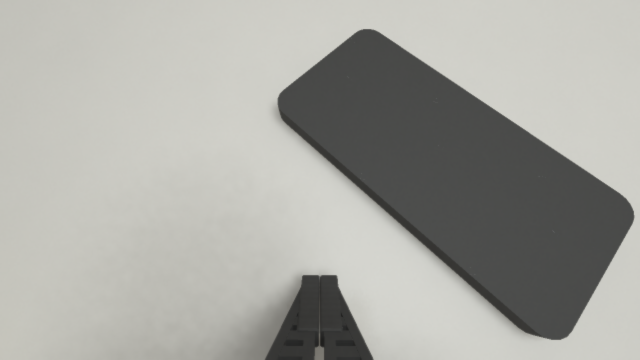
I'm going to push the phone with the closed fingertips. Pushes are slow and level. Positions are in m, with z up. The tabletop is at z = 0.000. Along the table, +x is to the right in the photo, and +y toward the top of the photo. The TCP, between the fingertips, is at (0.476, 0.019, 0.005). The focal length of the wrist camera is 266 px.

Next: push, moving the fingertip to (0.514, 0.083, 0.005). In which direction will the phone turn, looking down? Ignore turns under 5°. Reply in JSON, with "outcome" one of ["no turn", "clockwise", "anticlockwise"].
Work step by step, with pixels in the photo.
The push goes from (319, 282) to (395, 143).
In the photo, it goes mostly up.
The center of mass is at (436, 154).
The push's line passes left of the center of mass.
Pushing up, left of the center of mass, turns it clockwise.
Answer: {"outcome": "clockwise"}

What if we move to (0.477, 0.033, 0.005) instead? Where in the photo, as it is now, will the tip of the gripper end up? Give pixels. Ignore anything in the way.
(320, 246)

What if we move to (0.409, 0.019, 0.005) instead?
(154, 282)

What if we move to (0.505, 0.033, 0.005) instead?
(387, 247)

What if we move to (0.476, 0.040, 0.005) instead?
(319, 231)
